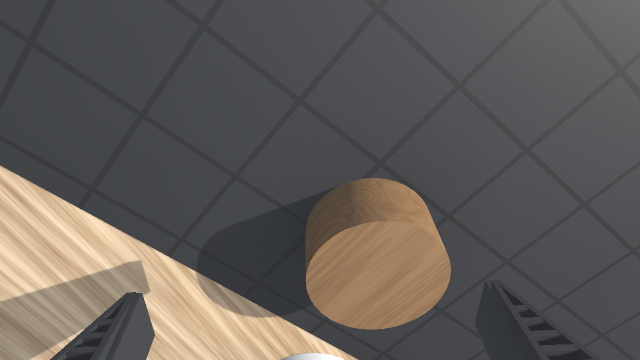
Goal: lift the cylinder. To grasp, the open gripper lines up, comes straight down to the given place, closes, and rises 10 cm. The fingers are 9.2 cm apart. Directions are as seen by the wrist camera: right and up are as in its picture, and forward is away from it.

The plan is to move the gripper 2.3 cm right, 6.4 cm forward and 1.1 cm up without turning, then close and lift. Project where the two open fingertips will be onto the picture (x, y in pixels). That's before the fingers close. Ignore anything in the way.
(263, 240) and (478, 233)

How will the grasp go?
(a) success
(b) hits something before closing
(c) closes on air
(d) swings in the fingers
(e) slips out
a

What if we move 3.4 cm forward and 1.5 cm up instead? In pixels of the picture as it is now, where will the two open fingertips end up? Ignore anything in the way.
(187, 242) and (444, 234)

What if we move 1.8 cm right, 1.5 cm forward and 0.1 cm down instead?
(225, 303) and (517, 293)

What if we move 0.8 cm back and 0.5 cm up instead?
(136, 303) and (490, 292)

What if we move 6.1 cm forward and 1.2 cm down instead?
(207, 297) and (425, 290)
